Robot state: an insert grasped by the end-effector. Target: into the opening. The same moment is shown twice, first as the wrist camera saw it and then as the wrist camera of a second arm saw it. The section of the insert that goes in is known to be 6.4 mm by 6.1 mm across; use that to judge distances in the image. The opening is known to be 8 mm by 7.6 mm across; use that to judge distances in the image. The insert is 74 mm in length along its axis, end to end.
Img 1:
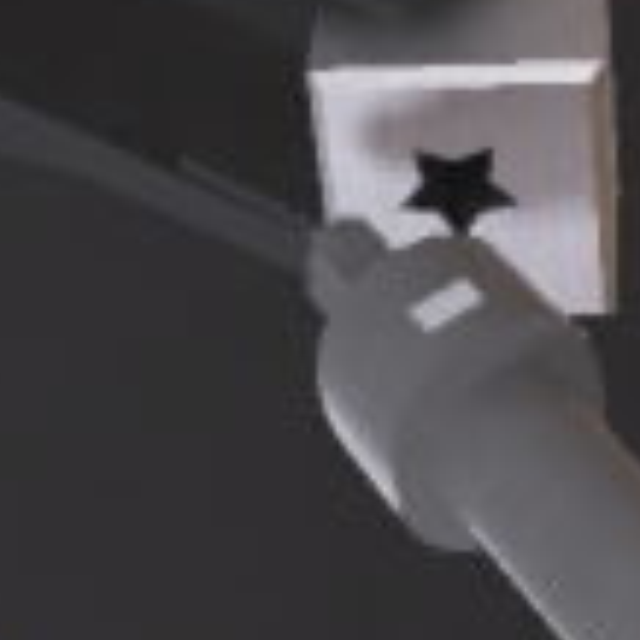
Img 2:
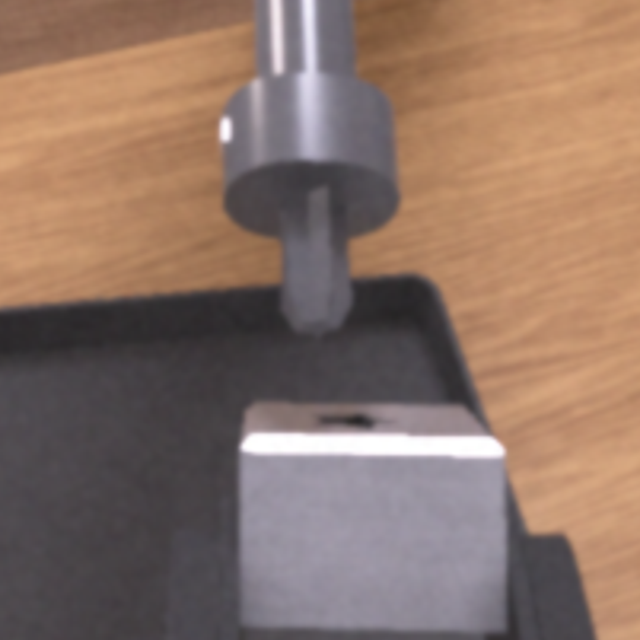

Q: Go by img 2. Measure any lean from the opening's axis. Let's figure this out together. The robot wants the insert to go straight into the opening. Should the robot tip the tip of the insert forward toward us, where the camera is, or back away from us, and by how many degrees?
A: Back away from us, 33 degrees.
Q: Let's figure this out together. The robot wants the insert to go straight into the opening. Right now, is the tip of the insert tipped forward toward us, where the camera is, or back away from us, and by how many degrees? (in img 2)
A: Forward toward us, 33 degrees.
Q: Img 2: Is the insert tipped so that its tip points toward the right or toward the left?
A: Its tip points toward the right.
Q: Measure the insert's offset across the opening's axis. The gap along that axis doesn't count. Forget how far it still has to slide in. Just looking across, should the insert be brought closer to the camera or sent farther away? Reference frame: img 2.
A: farther away
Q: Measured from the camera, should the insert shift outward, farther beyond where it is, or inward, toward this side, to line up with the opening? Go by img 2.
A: Outward
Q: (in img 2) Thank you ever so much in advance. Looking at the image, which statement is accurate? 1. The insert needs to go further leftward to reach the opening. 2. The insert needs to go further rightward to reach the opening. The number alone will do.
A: 2
